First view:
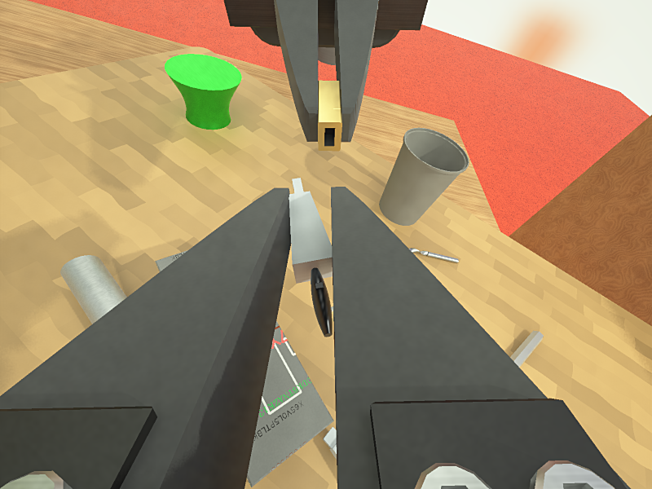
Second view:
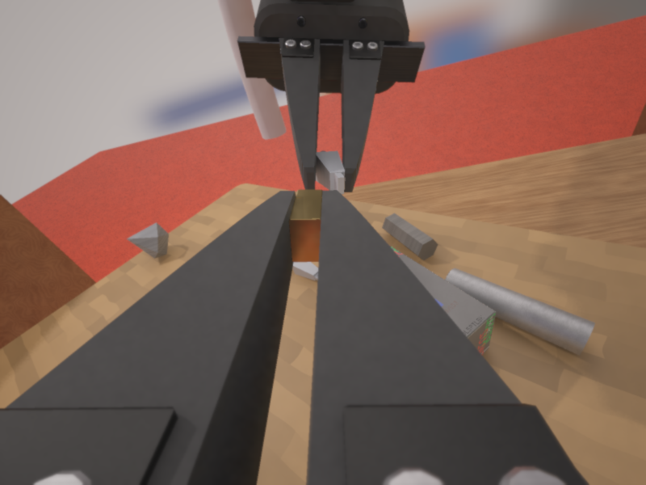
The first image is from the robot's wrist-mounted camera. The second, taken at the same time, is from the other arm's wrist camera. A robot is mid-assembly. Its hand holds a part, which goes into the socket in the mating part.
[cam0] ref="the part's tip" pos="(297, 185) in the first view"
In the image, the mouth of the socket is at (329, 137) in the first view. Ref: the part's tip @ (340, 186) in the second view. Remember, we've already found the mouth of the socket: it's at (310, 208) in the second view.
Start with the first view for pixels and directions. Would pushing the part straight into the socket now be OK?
No. Tilt the part's rear end 11.2 degrees left, pivoting on its tip. Move the part 12 mm right. Then slide it straight in.
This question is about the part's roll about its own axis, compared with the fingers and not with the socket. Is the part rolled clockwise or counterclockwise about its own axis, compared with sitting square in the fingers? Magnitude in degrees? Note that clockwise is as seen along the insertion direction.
Clockwise, 2.2 degrees
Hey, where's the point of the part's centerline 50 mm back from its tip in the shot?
(327, 330)
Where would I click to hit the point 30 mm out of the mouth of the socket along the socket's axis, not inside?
(331, 201)
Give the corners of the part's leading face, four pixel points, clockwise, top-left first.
(291, 178), (300, 177), (301, 192), (293, 193)
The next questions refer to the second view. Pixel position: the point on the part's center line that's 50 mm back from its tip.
(320, 157)
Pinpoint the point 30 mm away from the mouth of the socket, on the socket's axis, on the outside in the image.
(314, 182)
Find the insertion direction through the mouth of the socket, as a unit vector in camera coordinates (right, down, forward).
[0.00, 0.50, -0.87]
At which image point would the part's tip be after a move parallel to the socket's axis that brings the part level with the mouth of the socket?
(343, 207)
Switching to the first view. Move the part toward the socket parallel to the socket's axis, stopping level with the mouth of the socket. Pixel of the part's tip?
(299, 136)
